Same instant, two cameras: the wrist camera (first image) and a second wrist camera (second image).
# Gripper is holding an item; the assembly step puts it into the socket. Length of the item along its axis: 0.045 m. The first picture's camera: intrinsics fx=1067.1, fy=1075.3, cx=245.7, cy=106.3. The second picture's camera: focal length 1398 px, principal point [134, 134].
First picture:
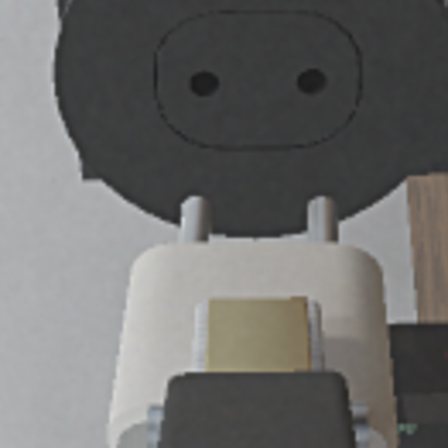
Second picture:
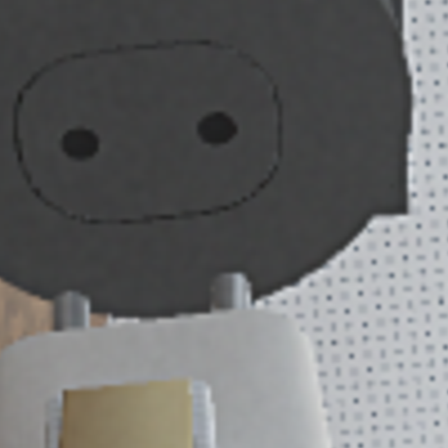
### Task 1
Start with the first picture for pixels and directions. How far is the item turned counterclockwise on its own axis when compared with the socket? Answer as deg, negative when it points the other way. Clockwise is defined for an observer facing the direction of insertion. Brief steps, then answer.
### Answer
Across its leading end, its midline runs from [184, 204] to [336, 205]
Matched to the socket, that would run from [184, 204] to [336, 205]
So it's rolled about 0°
=> 0
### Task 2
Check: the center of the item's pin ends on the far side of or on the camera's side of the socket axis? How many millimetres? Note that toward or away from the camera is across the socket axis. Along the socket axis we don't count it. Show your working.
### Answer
The first picture: leading end at [259, 204], socket at [258, 83]
The second picture: leading end at [149, 294], socket at [148, 136]
Let g be the gap along the axis, d the offset away from the first picture's camera, and s the offset to the right in the first picture
s ≈ 0.0 mm
In the first picture it looks 18.4 mm out along the axis: 0.56 g + 0.83 d = 18.4
In the second picture it looks 18.6 mm out along the axis: 0.58 g - 0.81 d + 0.09 s = 18.6
Solving: g = 32.5 mm, d = 0.3 mm
=> Far side, 0.3 mm
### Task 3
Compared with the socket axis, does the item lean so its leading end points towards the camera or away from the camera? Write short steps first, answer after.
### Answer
Leading end at [259, 204]
10 mm back along its center line: [258, 253]
If it were straight, that would be at [260, 250]
The difference has a component of 3.3 px away from the camera
At about 5.12 px/mm, that's 3.3 / 5.12 = 0.6 mm
Its tail end leans asin(0.6 / 10) = 3° that way, so its leading end points towards the camera
=> Towards
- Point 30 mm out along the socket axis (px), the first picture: [259, 193]
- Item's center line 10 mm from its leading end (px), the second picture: [152, 349]
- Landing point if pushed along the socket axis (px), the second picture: [147, 135]
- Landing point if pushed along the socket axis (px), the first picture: [258, 84]
